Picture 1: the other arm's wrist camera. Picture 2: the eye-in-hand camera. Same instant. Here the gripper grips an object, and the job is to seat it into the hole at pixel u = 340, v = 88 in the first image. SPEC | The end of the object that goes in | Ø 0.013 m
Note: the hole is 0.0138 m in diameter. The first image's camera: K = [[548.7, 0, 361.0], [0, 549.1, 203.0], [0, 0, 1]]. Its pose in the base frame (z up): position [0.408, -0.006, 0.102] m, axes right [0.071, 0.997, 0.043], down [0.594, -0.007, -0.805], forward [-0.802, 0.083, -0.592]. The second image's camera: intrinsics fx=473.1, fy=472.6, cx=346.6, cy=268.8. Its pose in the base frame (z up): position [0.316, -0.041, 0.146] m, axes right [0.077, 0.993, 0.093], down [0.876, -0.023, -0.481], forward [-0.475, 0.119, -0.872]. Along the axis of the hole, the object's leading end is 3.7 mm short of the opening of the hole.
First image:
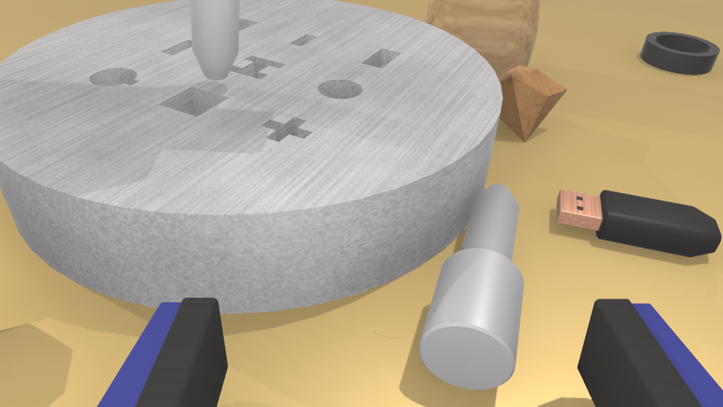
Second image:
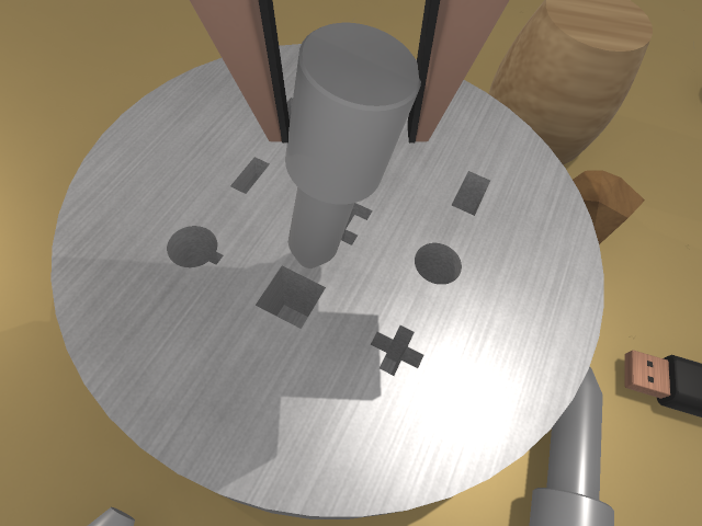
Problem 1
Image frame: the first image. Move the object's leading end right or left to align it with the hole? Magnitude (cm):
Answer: 3.7 cm right
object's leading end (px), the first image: [215, 75]
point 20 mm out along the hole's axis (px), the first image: [341, 23]
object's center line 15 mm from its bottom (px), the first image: [215, 25]
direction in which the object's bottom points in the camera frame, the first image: [-0.15, 0.79, 0.59]
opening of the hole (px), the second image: [438, 263]
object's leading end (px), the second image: [309, 257]
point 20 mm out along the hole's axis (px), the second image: [458, 224]
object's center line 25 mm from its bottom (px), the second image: [323, 204]
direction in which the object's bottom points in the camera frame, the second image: [-0.20, 0.46, 0.86]
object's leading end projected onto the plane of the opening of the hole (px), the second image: [309, 264]
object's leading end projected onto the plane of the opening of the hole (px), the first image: [217, 86]
